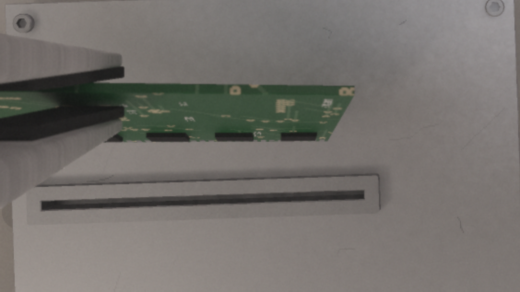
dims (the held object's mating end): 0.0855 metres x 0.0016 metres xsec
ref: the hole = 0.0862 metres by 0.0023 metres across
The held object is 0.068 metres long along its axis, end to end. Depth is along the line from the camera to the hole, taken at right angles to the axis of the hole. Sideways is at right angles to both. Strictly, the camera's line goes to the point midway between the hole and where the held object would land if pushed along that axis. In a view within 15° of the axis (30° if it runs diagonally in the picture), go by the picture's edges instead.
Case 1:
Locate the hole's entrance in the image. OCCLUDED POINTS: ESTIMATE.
[202, 200]

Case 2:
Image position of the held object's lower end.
[144, 139]

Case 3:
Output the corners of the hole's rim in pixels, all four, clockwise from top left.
[45, 201], [358, 190], [359, 199], [46, 210]

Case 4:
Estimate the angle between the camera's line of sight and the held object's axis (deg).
11

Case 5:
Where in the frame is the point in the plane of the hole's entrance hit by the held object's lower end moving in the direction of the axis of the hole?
[180, 126]

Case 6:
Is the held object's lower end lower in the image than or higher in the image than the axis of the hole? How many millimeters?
20 mm higher

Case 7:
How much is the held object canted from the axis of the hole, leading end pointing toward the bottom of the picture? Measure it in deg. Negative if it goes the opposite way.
+7

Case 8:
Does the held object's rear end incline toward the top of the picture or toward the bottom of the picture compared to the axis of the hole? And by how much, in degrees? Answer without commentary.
7° up

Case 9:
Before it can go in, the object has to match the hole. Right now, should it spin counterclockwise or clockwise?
counterclockwise

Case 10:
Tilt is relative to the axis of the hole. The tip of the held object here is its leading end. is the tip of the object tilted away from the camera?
yes

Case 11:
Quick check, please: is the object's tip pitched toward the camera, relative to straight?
No
